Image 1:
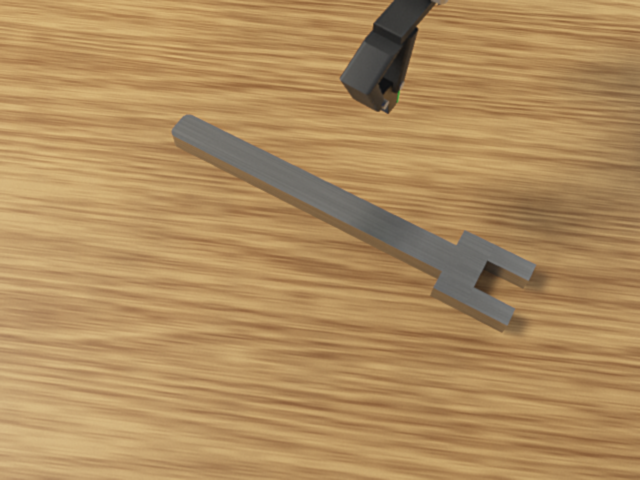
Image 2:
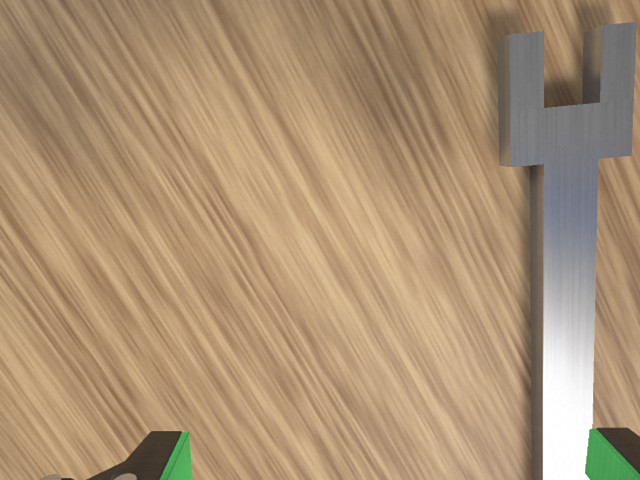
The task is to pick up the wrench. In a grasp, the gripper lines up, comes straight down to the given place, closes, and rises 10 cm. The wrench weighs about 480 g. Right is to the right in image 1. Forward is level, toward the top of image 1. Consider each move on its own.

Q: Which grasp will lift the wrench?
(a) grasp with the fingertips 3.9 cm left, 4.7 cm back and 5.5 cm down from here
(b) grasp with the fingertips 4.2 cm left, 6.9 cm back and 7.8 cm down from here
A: (b)

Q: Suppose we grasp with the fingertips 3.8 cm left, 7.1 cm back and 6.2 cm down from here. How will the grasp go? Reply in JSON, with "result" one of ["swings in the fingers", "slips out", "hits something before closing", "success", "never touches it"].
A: {"result": "never touches it"}

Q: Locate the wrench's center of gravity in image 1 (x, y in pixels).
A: [354, 216]

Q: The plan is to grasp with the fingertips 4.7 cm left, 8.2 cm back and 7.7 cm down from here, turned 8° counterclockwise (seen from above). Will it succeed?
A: Yes.

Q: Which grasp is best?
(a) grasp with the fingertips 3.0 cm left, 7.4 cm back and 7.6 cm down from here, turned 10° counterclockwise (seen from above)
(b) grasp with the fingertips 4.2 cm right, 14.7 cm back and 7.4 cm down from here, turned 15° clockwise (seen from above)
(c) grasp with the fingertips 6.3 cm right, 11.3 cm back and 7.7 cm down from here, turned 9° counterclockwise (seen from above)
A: (a)

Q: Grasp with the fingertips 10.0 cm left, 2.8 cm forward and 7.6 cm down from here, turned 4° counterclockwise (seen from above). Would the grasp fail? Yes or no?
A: Yes

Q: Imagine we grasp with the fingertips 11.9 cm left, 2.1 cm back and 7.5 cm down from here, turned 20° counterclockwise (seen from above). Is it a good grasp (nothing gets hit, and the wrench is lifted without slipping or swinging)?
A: No.

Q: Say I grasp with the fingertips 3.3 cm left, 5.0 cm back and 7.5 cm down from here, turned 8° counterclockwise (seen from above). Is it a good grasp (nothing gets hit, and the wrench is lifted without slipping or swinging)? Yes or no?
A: Yes
